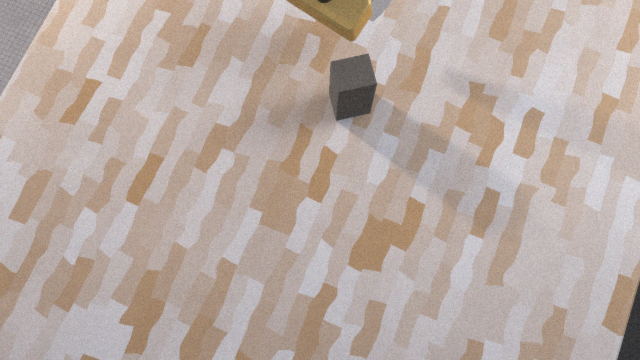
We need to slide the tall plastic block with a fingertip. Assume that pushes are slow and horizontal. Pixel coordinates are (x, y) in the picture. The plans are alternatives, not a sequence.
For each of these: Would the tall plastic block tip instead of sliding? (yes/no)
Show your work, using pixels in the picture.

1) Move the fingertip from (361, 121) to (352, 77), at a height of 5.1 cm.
Center of mass: (351, 88)
The push is 5.1 cm up, and the edge of the base is 1.3 cm past the center of mass.
Tipping takes table friction over about 0.3, and most tables have more.
Answer: yes

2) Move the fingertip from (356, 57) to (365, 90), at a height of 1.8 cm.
Center of mass: (351, 88)
The push is 1.8 cm up, and the edge of the base is 1.5 cm past the center of mass.
Tipping takes table friction over about 0.8, and most tables have less.
Answer: no
